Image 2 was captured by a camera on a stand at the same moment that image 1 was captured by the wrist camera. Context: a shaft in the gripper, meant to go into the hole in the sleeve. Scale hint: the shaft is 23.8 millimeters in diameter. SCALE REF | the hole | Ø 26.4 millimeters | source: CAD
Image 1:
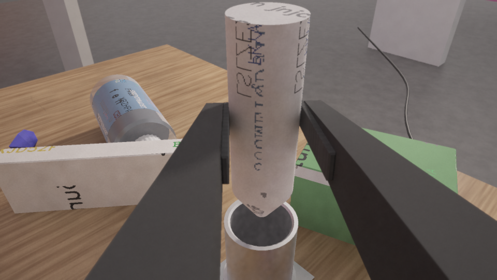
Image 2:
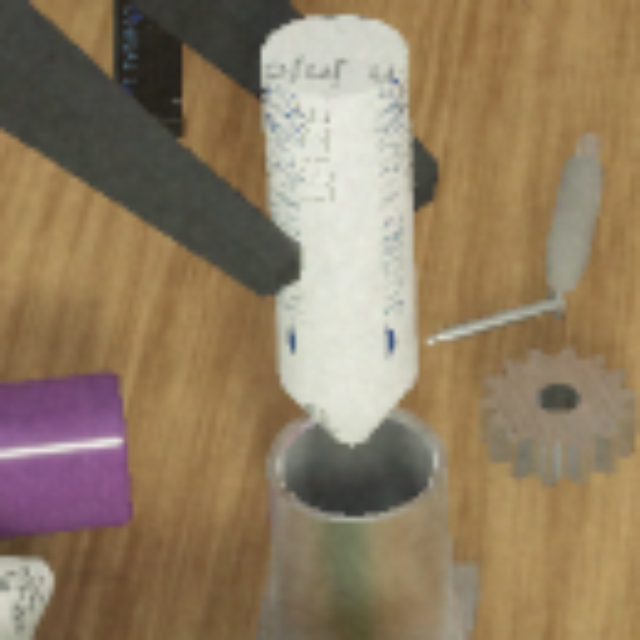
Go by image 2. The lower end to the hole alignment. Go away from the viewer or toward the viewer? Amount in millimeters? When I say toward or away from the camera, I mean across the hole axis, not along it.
toward, 0.7 mm
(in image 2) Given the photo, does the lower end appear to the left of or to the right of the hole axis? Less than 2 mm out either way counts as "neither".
neither
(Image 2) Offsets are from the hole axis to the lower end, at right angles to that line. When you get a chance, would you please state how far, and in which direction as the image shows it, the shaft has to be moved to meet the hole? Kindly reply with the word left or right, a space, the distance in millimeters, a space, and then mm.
right 0.7 mm
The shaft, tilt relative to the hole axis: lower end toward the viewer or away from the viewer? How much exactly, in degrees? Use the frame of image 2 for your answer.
0 degrees
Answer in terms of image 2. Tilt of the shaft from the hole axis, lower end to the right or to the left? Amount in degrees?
0 degrees
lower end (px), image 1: (261, 211)
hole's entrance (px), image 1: (260, 219)
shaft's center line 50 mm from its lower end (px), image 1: (264, 104)
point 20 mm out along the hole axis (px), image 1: (261, 184)
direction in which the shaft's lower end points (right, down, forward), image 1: [0.00, 0.82, 0.57]
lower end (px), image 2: (351, 432)
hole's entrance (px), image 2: (357, 461)
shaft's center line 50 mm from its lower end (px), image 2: (340, 200)
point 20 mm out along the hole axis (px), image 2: (353, 371)
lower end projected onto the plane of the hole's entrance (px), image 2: (352, 458)
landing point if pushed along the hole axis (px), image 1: (261, 221)
